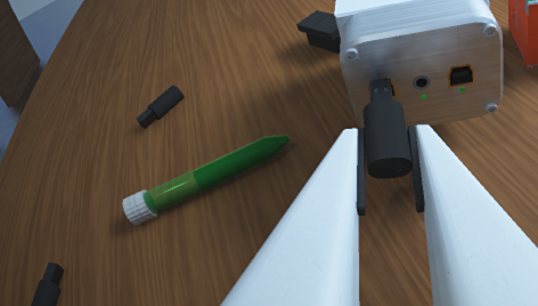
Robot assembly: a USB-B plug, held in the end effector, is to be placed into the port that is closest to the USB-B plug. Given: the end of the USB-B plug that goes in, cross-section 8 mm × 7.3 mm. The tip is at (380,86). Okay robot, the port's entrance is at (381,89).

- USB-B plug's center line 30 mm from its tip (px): (387,151)
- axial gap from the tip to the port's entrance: 0.18 cm
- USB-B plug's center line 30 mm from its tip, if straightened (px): (384,146)
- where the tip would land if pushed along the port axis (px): (379,83)

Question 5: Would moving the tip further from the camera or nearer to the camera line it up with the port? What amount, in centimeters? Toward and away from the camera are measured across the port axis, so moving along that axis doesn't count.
further, 0.28 cm

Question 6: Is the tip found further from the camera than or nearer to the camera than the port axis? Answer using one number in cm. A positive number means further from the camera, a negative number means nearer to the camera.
-0.28

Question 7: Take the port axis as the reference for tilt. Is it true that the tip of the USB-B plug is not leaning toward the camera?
No

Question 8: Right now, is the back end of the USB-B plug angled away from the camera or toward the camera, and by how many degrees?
Away from the camera, 4.6 degrees

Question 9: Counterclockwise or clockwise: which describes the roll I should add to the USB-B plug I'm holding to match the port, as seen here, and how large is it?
Counterclockwise, 7.7°.

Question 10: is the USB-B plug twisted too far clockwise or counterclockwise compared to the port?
clockwise
